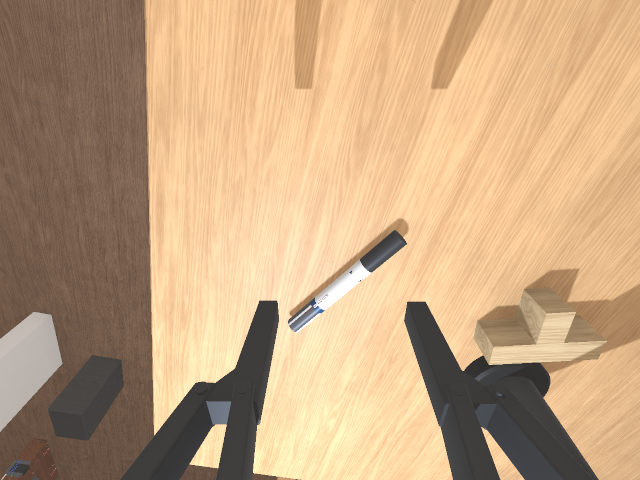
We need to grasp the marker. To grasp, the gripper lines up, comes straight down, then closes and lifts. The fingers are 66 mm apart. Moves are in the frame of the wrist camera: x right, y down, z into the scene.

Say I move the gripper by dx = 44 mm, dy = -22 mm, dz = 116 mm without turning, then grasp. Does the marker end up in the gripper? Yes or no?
Yes

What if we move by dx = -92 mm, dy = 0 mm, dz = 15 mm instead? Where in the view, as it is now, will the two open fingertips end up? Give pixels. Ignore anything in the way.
(120, 304) and (235, 305)

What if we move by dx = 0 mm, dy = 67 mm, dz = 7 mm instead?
(280, 430) and (401, 431)
